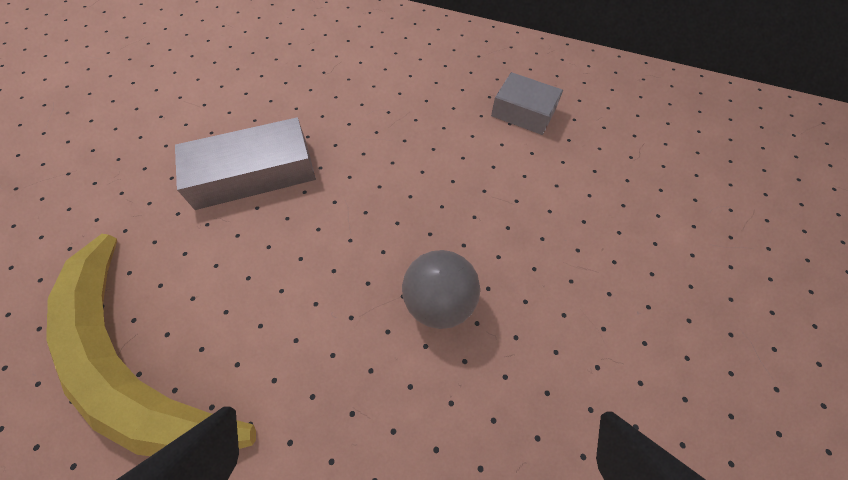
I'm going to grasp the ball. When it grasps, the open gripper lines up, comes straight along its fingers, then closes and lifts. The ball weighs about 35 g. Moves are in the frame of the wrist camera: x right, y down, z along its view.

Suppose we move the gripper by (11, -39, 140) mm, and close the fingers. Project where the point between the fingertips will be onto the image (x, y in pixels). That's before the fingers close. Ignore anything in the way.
(439, 261)

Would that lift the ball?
Yes
